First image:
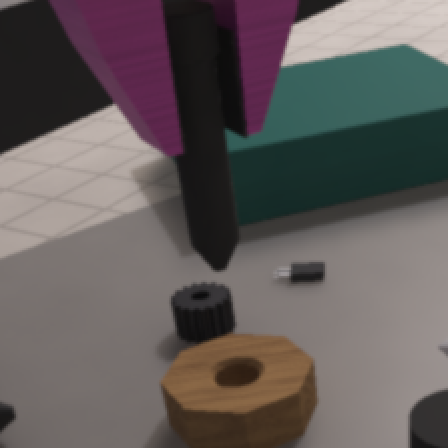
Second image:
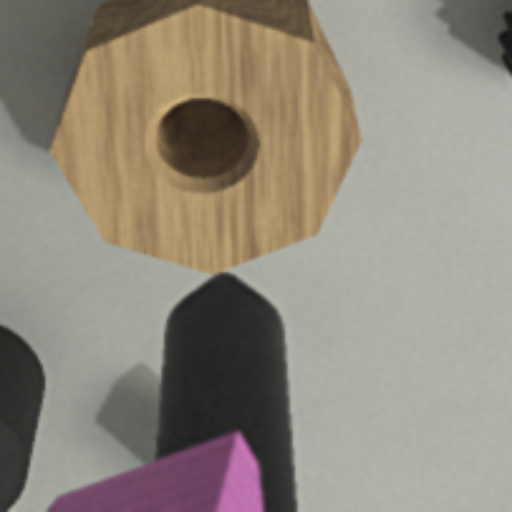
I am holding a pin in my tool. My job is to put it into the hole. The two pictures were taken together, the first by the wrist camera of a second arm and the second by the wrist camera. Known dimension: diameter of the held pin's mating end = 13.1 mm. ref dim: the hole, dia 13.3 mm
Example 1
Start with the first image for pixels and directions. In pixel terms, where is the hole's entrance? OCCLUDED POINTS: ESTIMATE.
(236, 371)
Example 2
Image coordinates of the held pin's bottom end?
(219, 268)
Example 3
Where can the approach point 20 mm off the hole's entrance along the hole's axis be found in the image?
(226, 308)
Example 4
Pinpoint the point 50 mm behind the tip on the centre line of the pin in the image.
(187, 67)
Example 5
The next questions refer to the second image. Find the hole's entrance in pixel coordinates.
(201, 144)
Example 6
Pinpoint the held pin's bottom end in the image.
(224, 285)
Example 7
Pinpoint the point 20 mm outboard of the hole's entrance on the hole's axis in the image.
(198, 232)
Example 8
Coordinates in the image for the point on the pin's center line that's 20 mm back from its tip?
(224, 421)
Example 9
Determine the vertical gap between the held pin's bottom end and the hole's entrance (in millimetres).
30 mm
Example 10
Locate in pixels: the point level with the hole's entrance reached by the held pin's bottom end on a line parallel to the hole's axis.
(224, 143)
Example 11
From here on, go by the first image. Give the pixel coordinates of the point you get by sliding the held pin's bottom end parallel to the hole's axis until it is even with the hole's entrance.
(235, 366)
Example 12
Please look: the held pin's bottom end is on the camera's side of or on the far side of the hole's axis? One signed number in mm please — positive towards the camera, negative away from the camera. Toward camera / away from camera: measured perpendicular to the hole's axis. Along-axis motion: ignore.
-3
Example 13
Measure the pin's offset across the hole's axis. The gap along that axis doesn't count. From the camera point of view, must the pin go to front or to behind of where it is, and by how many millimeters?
To front, 3 mm
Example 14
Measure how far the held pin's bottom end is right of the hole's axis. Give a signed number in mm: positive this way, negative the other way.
0
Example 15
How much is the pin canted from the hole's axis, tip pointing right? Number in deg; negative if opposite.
0
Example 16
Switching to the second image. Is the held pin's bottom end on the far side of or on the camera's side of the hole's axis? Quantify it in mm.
0 mm
